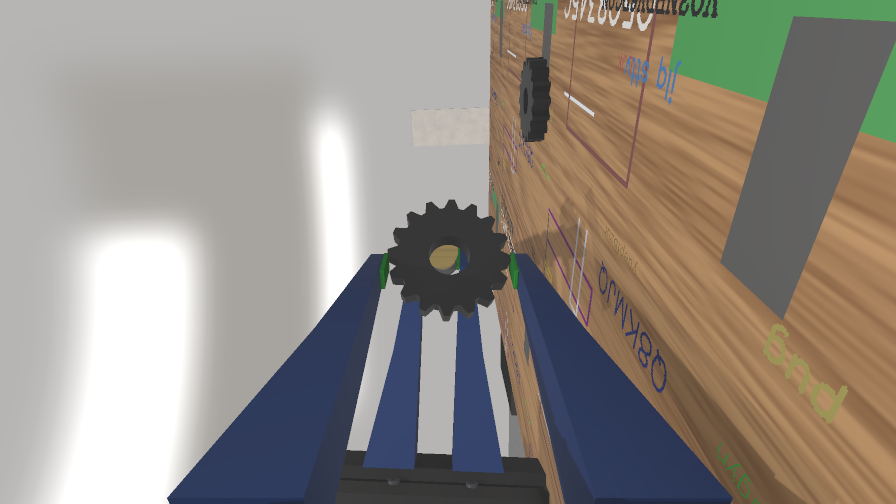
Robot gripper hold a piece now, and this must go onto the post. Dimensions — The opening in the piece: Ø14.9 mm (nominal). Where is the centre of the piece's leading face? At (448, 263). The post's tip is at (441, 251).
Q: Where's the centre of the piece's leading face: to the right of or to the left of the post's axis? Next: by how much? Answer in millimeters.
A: right, 2.9 mm

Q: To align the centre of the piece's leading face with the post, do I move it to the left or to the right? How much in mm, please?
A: left, 2.9 mm

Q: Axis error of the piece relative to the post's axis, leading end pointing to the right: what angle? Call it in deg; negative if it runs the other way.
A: -2

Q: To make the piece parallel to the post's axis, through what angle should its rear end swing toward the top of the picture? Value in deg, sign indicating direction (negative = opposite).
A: -17

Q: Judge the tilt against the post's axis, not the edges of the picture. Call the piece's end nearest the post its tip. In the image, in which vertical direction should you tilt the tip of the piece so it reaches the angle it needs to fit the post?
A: Up

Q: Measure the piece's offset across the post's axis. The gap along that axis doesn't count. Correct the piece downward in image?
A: No

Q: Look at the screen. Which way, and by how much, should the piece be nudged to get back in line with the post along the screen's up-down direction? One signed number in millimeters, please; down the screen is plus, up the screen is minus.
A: -5.0 mm

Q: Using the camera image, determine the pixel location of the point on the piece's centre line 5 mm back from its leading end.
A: (448, 258)

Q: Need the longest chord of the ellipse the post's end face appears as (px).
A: 34 px

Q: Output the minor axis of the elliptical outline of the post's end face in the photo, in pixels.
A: 33 px

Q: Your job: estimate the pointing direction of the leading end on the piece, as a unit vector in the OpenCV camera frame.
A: [-0.04, 0.34, 0.94]

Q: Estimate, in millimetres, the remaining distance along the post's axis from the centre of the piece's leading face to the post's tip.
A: Unclear when looking along the axis: roughly 0 to 13 mm. A look from the side would help.

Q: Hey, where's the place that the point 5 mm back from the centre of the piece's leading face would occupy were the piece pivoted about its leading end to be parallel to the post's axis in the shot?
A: (448, 262)

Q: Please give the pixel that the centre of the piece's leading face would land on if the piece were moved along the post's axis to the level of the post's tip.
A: (448, 263)

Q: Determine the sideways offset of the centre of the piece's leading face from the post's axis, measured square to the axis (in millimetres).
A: 5.8 mm
